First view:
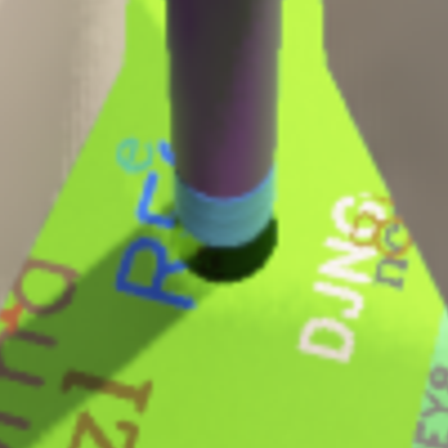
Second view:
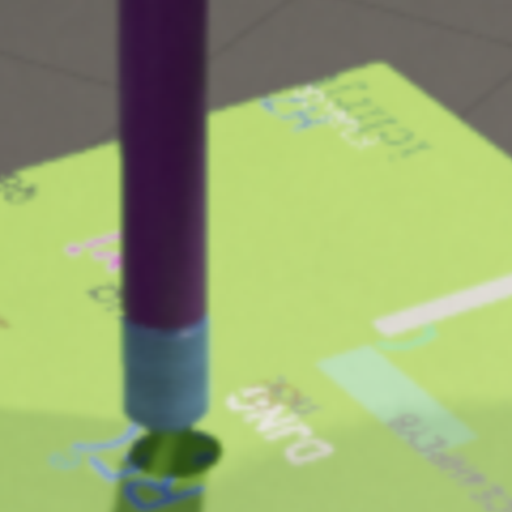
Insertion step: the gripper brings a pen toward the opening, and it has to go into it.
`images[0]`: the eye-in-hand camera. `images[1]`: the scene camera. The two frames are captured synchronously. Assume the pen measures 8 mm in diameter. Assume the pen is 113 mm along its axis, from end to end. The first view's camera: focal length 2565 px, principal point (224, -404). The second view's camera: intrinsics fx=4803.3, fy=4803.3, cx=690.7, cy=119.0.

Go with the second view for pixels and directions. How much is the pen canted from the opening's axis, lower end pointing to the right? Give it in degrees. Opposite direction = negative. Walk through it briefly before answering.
Lower end at (165, 416)
30 mm back along its center line: (164, 120)
If it were straight, that would be at (155, 125)
The difference has a component of 8.7 px to the right
At about 11.54 px/mm, that's 8.7 / 11.54 = 0.8 mm
Its top leans asin(0.8 / 30) = 2° that way, so its lower end points to the left
=> -2
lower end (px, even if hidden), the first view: (223, 202)
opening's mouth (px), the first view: (225, 232)
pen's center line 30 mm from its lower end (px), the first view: (223, 45)
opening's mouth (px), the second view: (176, 452)
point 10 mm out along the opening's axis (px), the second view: (172, 358)
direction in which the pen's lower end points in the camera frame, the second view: [-0.05, 0.89, 0.46]
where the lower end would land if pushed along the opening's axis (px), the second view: (166, 447)
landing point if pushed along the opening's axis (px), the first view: (225, 217)
